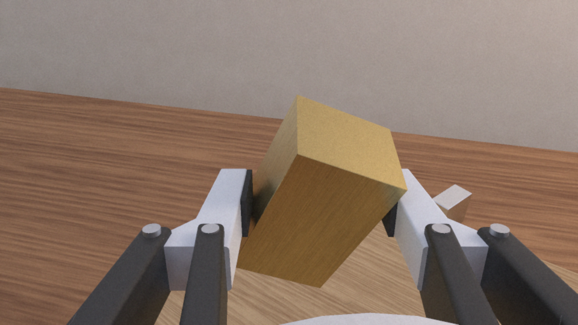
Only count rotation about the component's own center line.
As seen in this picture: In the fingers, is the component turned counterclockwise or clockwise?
clockwise

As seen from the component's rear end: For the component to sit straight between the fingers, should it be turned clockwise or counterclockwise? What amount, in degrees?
counterclockwise, 23°
